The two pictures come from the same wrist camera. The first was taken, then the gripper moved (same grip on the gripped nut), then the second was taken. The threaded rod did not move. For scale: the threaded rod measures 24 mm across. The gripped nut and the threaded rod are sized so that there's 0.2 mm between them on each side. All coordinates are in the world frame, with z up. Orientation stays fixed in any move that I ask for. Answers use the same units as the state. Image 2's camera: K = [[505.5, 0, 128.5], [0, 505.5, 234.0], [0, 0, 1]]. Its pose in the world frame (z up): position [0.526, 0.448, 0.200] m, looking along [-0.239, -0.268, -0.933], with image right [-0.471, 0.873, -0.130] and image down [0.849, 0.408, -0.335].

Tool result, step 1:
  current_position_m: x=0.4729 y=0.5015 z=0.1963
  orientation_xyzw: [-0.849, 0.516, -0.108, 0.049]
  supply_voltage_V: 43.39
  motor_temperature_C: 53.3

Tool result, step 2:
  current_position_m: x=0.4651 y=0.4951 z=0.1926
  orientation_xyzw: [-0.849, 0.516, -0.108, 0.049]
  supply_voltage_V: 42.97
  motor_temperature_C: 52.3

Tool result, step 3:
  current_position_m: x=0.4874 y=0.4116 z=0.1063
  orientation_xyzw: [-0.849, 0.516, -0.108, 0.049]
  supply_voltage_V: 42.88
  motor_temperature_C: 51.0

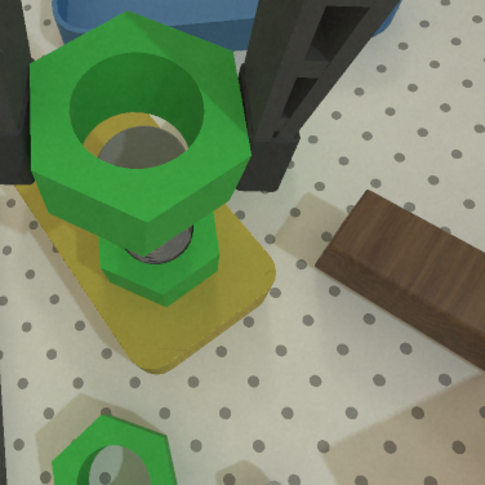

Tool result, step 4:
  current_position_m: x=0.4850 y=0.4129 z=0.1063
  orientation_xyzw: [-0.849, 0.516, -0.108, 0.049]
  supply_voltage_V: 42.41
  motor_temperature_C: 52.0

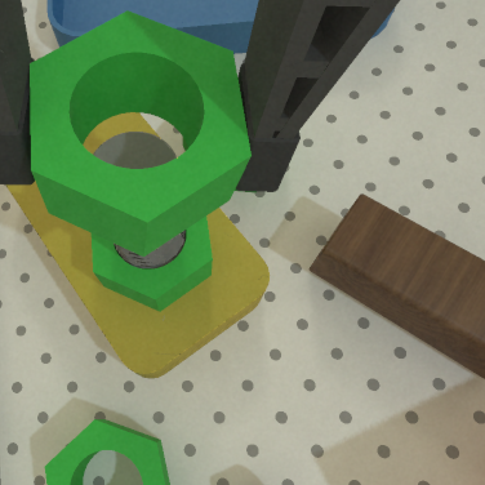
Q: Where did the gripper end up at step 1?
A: x=0.4729 y=0.5015 z=0.1963
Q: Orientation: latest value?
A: [-0.849, 0.516, -0.108, 0.049]
